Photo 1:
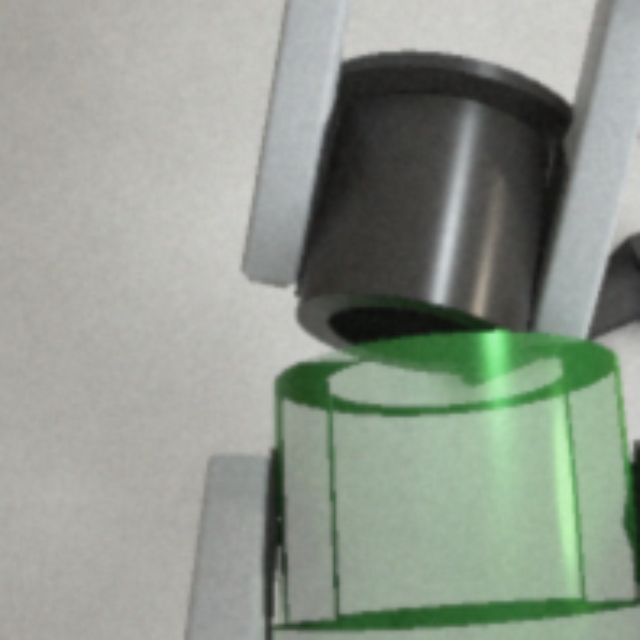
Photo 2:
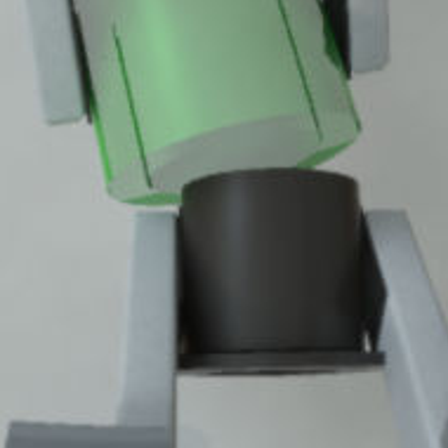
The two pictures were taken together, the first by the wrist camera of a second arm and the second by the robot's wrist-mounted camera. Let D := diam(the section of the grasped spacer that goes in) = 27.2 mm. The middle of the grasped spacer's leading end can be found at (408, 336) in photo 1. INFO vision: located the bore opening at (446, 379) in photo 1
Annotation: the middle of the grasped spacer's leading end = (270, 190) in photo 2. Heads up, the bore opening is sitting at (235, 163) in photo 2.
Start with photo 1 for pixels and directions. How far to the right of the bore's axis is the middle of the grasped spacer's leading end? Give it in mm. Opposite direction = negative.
-4
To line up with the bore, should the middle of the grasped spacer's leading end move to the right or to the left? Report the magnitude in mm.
4 mm right
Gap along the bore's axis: 5 mm
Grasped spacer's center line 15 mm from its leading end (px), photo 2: (272, 286)
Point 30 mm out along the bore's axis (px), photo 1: (429, 145)
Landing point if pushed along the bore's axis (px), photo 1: (410, 380)
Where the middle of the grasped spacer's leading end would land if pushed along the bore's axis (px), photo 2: (262, 157)
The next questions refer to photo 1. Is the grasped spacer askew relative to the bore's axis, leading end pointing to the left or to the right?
Left
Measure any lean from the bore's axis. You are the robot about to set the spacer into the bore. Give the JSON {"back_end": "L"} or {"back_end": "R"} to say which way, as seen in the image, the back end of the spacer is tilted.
{"back_end": "R"}
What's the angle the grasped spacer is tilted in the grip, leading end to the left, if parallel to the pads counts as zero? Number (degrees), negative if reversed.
0
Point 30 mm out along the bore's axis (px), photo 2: (284, 351)
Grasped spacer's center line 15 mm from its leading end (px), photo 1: (429, 221)
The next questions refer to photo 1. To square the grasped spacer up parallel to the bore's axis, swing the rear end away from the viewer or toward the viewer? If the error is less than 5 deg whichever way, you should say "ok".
ok
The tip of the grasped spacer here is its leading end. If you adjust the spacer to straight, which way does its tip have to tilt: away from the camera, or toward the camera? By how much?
Away from the camera, 3 degrees
